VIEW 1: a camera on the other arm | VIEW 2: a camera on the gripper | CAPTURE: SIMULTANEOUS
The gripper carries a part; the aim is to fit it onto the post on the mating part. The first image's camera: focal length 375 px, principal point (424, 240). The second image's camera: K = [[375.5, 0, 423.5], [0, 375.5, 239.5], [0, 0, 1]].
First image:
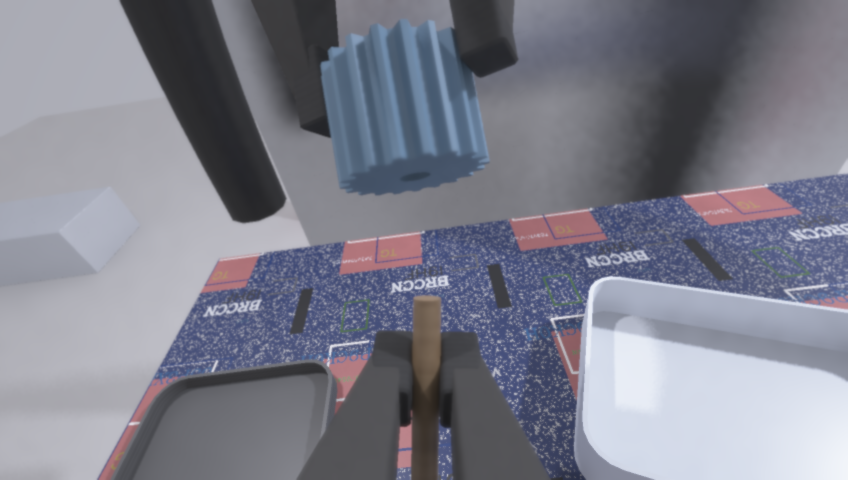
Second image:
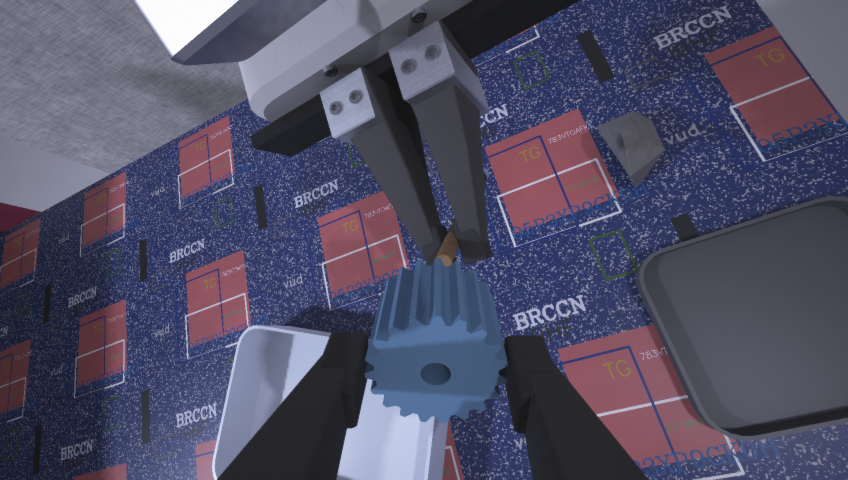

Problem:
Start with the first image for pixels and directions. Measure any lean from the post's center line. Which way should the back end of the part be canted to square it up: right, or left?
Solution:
It should be canted right.

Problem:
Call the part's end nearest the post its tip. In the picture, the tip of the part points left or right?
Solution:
right

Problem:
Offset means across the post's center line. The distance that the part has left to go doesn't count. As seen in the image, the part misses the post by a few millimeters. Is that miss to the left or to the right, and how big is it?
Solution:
To the left, 2.6 mm

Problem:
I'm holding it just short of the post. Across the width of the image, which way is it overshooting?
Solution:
To the left.

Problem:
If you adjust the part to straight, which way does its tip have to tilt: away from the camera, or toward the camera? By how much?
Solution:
Away from the camera, 6 degrees

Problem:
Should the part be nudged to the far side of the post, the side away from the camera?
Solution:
No

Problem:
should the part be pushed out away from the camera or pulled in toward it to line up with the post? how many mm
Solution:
pulled in toward the camera, 1.5 mm

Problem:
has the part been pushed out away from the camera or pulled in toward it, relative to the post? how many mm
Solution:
pushed out away from the camera, 1.5 mm
